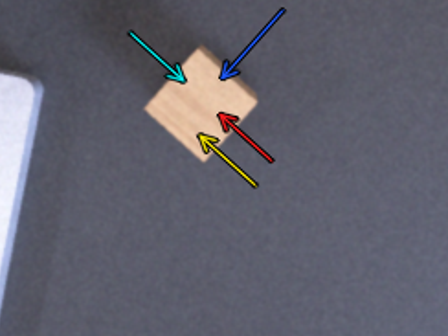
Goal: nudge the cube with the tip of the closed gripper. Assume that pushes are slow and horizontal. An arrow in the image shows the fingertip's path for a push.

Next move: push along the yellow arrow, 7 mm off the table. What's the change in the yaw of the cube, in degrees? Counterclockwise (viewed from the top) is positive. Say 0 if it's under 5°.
-43
